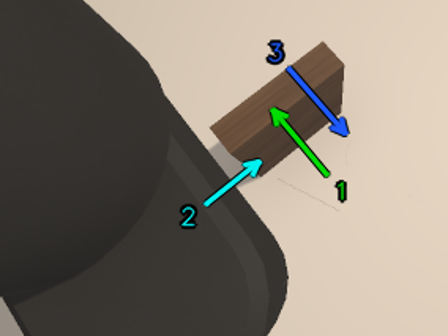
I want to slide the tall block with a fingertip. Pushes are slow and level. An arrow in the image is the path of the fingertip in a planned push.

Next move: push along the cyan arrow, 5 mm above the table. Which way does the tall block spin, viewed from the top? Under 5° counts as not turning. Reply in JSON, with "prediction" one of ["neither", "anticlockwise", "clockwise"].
{"prediction": "neither"}
